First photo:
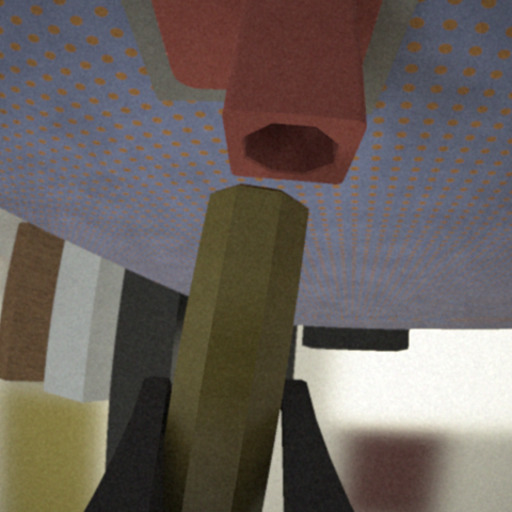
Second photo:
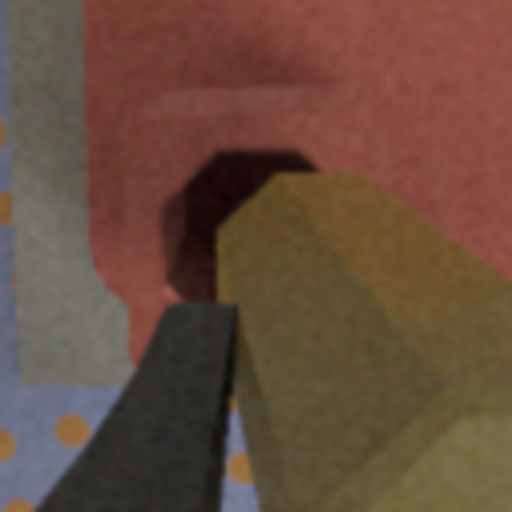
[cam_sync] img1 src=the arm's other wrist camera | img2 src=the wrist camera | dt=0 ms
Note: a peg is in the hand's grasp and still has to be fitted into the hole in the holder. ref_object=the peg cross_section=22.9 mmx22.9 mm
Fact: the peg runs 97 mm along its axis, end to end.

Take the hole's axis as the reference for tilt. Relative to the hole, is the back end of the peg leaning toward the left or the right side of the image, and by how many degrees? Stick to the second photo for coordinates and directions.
Toward the right side, 4 degrees
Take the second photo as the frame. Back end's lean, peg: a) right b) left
a
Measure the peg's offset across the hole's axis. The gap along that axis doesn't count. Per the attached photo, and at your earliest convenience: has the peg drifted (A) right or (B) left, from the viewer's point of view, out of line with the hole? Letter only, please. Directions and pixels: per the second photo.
A
